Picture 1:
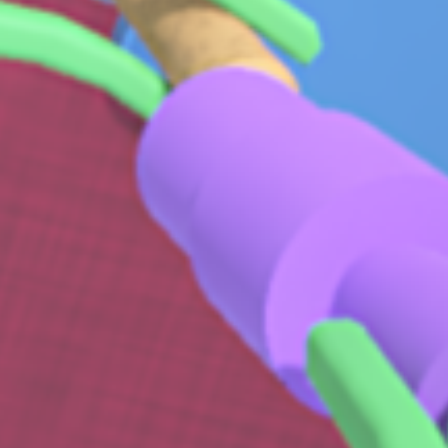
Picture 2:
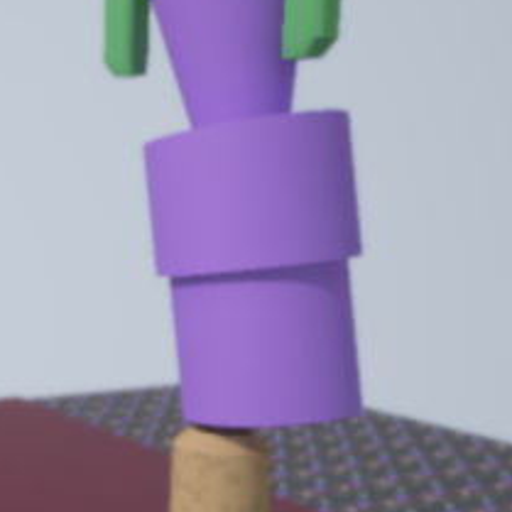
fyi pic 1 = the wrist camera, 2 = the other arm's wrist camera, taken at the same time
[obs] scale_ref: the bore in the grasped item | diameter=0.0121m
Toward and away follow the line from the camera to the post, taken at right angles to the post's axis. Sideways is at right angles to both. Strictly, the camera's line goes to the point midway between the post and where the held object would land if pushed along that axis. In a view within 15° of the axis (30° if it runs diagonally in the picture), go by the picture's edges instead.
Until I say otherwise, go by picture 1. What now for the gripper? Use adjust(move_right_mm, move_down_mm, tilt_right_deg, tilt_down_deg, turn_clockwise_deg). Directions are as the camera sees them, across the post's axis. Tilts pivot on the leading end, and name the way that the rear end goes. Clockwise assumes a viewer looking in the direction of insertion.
adjust(3.9, -4.0, -7, 3, 0)
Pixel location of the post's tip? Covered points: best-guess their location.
(255, 112)
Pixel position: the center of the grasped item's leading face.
(224, 156)
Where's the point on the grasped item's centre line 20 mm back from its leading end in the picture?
(308, 230)
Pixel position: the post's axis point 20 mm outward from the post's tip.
(319, 191)
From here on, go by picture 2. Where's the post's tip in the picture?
(221, 429)
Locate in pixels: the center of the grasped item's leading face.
(269, 413)
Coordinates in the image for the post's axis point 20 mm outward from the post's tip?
(227, 270)
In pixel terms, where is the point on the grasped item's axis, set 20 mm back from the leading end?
(253, 253)
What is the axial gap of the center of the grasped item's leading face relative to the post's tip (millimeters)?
2.2
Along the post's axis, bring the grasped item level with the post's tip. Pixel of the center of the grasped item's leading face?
(268, 430)
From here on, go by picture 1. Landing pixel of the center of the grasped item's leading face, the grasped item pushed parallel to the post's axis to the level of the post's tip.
(218, 148)
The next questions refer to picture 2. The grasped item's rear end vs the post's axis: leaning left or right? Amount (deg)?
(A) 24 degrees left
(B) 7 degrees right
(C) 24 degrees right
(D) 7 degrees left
D
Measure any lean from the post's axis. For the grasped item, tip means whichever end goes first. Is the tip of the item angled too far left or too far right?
Too far right
